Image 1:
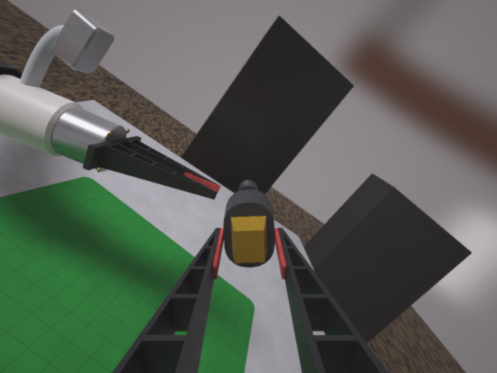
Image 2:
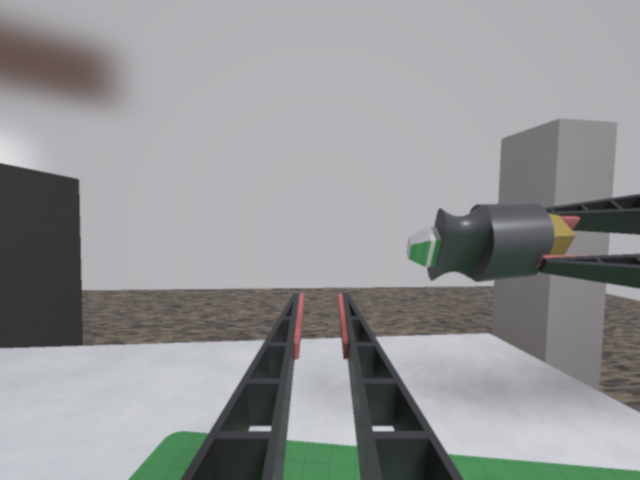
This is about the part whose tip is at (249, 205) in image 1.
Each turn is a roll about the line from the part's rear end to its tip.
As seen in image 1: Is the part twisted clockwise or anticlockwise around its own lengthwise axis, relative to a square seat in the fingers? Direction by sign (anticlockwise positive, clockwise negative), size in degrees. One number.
1.9

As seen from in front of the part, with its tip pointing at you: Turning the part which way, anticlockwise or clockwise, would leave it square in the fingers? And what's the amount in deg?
anticlockwise, 1.9 deg

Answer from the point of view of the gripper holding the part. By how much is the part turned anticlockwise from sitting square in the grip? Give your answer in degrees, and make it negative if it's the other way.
1.9
